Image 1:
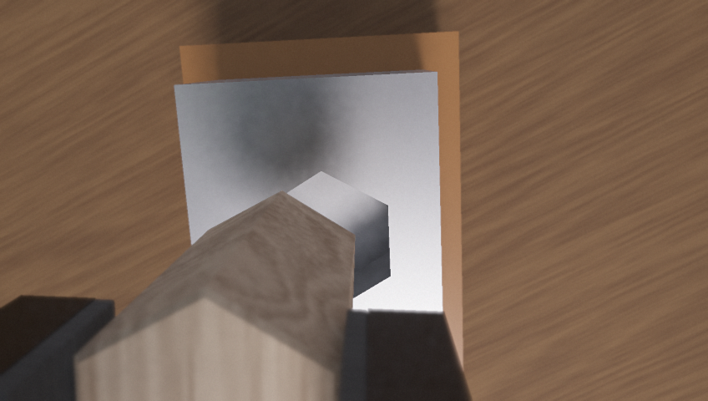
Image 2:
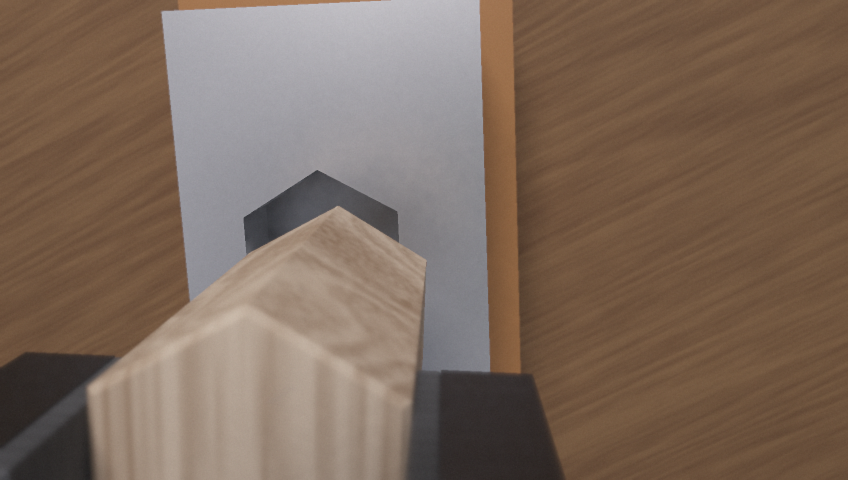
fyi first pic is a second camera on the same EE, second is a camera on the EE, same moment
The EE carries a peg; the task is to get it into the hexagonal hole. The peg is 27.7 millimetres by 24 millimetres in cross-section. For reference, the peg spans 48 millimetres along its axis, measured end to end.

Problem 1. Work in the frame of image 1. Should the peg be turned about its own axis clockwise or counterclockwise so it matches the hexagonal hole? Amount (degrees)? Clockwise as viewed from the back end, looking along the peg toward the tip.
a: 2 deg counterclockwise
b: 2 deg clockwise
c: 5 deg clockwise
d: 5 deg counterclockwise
d

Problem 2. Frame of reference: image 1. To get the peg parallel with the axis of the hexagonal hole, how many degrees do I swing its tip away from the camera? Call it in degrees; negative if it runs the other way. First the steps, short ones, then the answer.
Tip at (281, 271)
30 mm back along its center line: (246, 349)
If it were straight, that would be at (244, 355)
The difference has a component of 5.6 px toward the camera
At about 7.7 px/mm, that's 5.6 / 7.7 = 0.7 mm
Its back end leans asin(0.7 / 30) = 1° that way, so its tip points away from the camera
=> -1

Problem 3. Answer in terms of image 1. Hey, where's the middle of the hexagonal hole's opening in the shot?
(325, 243)

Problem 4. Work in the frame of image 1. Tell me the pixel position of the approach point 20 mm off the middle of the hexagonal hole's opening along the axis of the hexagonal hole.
(316, 277)

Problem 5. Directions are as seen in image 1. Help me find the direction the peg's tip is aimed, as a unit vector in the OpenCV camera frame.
[0.03, -0.19, 0.98]

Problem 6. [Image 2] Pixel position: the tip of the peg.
(337, 304)

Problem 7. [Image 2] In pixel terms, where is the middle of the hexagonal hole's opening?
(323, 258)

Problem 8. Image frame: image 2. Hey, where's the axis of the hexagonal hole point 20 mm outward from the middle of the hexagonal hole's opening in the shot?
(301, 286)

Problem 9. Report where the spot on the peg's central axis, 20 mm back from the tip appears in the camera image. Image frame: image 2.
(312, 354)

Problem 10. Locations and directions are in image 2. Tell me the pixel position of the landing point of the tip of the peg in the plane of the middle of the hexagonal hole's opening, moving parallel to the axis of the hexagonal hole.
(356, 269)

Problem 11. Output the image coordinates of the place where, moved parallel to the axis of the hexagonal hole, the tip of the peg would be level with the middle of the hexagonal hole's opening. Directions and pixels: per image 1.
(298, 234)
